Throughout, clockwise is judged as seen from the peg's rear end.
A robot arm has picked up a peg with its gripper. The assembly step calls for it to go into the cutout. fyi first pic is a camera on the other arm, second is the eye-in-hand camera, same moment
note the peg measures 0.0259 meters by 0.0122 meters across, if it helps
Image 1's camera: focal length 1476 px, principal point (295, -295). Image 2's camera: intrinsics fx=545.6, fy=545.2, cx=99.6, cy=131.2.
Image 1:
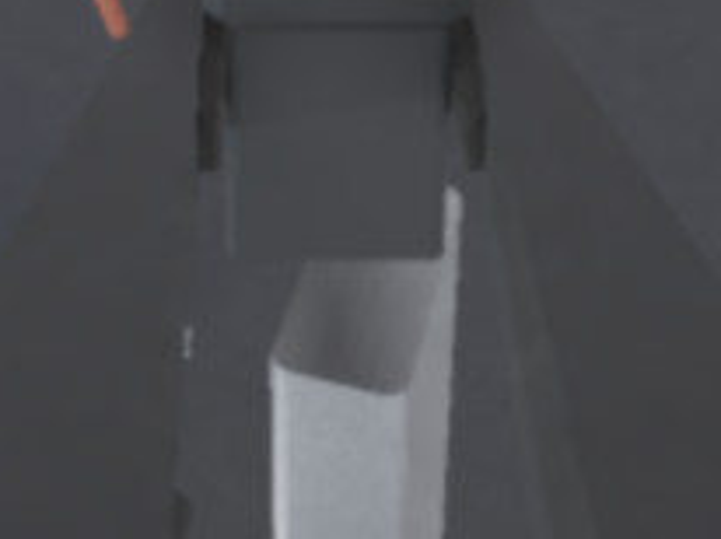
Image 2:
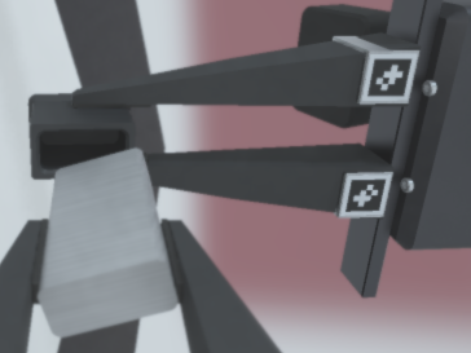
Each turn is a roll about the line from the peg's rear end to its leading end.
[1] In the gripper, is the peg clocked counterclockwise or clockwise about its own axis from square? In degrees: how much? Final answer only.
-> 17° counterclockwise

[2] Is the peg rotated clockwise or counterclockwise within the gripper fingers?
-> Counterclockwise
